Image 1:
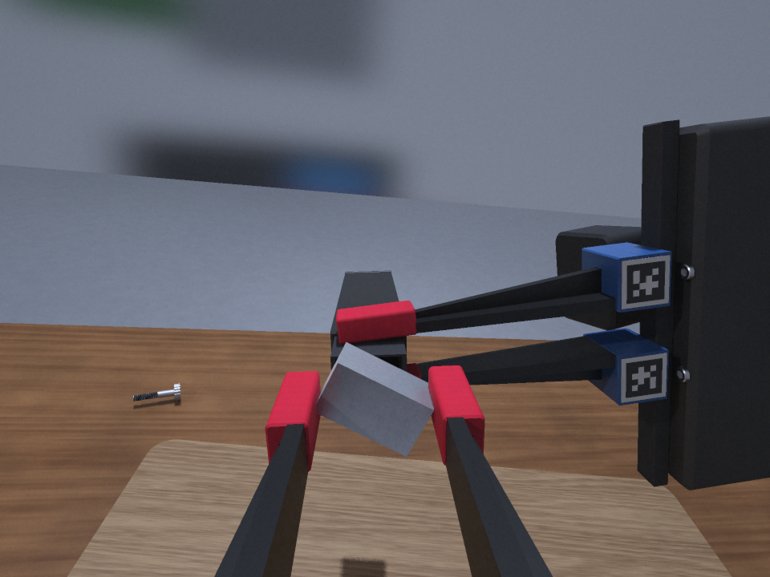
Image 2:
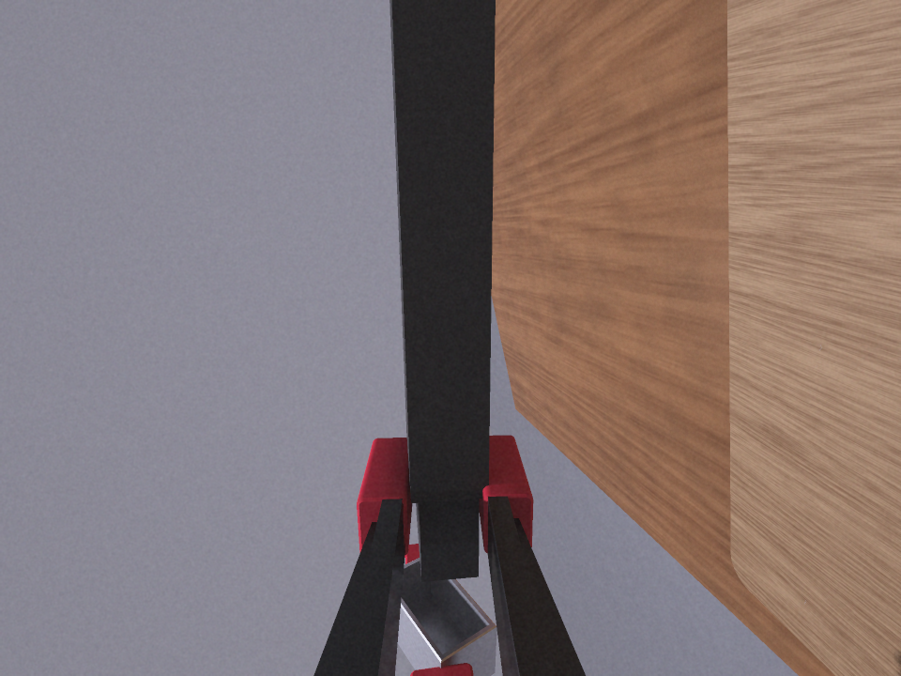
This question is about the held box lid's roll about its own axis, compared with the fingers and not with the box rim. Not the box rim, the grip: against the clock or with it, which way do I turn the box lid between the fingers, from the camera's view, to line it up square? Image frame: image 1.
against
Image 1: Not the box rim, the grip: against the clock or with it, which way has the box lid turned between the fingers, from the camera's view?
with
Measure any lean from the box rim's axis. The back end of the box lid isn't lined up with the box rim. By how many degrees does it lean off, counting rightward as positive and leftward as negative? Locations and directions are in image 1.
-5.2°
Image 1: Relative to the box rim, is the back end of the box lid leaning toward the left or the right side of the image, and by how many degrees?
Toward the left side, 5.2 degrees
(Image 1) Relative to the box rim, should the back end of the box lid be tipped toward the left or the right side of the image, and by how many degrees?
Toward the right side, 5.2 degrees
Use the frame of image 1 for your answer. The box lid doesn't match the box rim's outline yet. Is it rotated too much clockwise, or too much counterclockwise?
It's rotated too much clockwise.
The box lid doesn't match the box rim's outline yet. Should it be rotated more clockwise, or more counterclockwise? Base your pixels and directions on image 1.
It should be rotated more counterclockwise.
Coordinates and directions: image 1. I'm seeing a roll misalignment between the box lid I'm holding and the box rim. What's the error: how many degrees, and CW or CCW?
28.3° CW
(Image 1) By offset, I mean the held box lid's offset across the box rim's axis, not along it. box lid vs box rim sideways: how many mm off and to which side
2.1 mm, right
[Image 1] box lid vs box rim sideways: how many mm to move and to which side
2.1 mm, left
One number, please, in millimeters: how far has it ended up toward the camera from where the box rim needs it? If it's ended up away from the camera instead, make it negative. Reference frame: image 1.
+2.4 mm
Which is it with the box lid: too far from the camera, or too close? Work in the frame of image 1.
Too close to the camera, 2.4 mm.
